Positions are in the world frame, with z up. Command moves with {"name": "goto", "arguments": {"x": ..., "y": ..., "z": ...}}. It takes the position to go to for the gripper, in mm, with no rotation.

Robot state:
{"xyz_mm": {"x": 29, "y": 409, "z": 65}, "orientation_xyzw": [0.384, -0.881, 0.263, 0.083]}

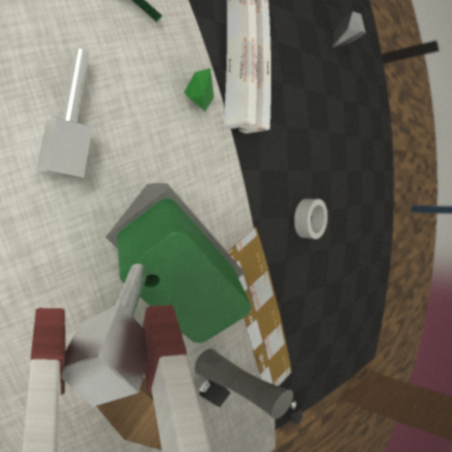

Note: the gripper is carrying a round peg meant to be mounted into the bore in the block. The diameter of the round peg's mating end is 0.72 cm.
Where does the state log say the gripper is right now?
{"x": 29, "y": 409, "z": 65}
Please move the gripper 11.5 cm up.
{"name": "goto", "arguments": {"x": 29, "y": 409, "z": 180}}
